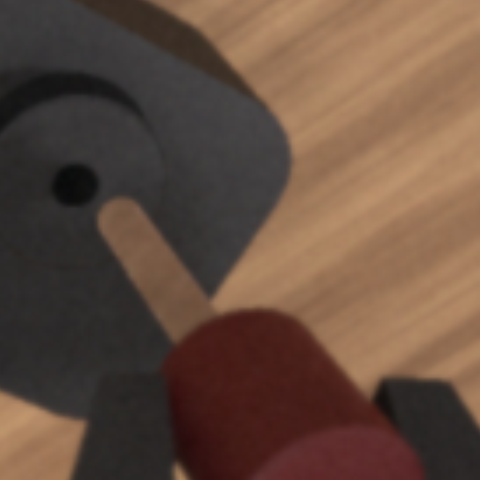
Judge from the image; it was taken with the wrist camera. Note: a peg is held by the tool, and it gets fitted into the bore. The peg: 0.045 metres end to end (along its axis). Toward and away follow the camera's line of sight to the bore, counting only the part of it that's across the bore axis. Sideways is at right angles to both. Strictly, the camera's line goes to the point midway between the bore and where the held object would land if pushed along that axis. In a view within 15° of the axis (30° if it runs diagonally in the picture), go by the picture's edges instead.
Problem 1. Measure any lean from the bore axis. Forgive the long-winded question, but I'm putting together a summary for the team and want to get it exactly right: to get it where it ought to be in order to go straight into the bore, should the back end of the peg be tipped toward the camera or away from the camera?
Toward

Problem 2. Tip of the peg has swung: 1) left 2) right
1

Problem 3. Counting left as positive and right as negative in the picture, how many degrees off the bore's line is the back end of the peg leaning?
-6°

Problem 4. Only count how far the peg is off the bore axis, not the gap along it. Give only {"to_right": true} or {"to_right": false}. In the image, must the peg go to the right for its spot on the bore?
{"to_right": false}

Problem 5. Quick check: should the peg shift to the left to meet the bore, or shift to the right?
It should shift to the left.

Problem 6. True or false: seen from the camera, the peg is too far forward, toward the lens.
False

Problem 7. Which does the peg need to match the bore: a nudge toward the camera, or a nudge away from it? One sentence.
It needs a nudge toward the camera.
